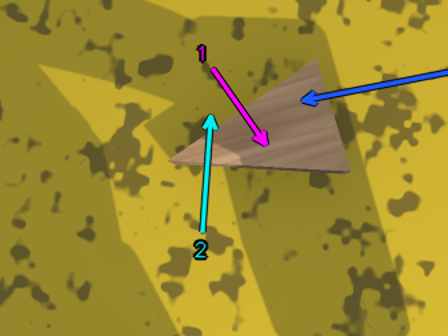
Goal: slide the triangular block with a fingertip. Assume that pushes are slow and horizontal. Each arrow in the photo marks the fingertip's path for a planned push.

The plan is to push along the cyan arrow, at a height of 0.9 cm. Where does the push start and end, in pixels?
From (202, 231) to (210, 117)

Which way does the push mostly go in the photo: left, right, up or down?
up

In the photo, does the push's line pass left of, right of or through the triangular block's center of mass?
Left of it

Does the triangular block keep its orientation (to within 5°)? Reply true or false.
false
